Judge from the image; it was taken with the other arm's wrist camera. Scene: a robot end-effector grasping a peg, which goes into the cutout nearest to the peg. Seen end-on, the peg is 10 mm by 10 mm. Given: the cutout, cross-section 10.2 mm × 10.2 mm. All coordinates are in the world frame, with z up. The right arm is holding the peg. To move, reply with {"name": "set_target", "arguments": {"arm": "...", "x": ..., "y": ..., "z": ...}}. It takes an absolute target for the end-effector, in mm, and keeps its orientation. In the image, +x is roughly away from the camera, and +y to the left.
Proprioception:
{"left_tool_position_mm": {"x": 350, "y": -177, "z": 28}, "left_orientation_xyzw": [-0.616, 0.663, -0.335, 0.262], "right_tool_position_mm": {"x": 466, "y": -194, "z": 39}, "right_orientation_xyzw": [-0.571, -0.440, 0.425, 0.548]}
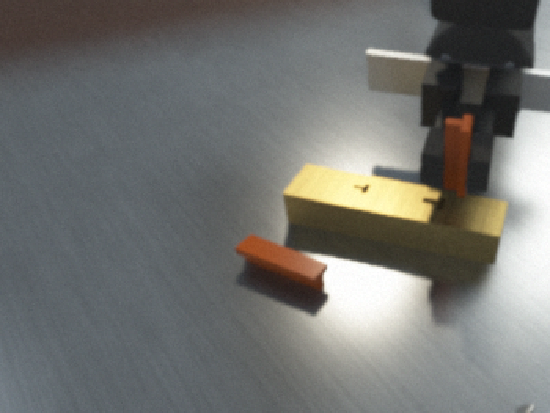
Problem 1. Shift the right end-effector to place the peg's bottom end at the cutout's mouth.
{"name": "set_target", "arguments": {"arm": "right", "x": 465, "y": -185, "z": 32}}
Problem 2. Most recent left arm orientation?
[-0.616, 0.663, -0.335, 0.262]
